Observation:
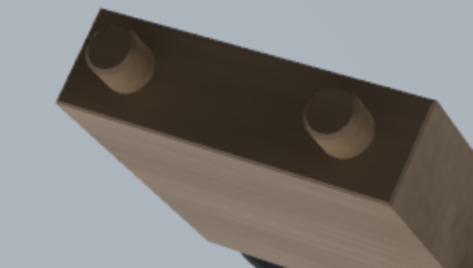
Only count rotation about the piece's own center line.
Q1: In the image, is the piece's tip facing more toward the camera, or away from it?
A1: Toward

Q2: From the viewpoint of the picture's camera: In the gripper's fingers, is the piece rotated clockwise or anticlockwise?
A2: Anticlockwise

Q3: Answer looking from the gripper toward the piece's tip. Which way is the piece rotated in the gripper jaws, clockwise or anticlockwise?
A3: Clockwise

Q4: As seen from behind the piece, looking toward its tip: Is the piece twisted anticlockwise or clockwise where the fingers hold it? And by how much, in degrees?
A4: 17° clockwise
